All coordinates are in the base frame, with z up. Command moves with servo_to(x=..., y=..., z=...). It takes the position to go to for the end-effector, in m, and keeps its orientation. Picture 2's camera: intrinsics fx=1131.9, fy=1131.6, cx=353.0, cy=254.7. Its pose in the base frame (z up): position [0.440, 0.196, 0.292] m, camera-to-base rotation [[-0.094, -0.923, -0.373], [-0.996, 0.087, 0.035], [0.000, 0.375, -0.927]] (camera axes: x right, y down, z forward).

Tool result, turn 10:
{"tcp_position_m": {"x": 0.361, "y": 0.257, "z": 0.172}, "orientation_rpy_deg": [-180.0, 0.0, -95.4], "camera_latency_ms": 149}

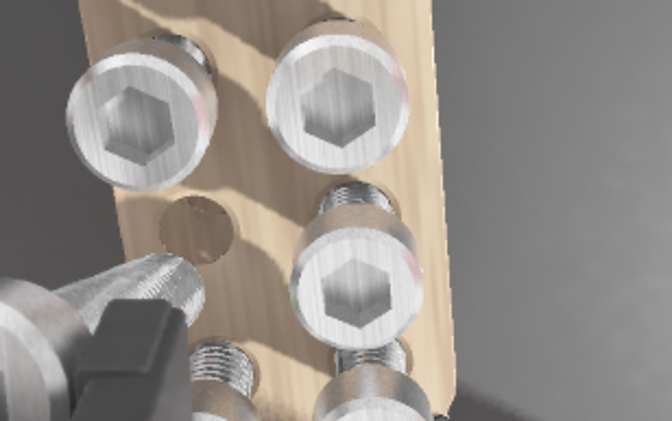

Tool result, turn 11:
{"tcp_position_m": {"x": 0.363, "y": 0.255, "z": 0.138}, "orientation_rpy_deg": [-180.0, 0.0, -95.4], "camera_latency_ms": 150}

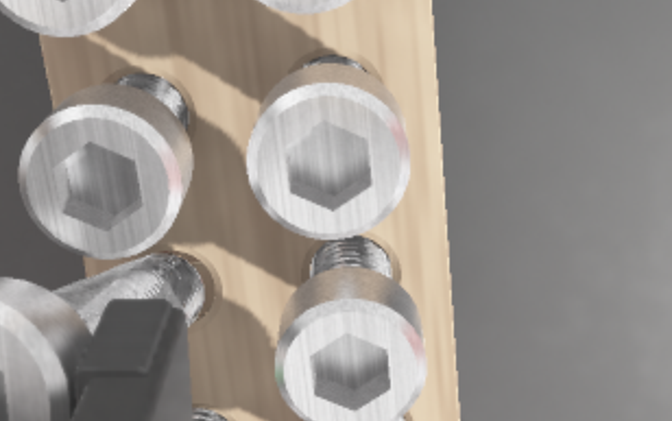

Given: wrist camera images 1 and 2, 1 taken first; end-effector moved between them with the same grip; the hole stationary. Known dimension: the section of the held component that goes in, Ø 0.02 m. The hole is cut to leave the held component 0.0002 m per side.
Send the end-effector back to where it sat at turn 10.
servo_to(x=0.361, y=0.257, z=0.172)
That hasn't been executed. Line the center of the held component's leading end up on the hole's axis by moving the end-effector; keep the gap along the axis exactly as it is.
servo_to(x=0.362, y=0.254, z=0.138)
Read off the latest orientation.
[-180.0, 0.0, -95.4]
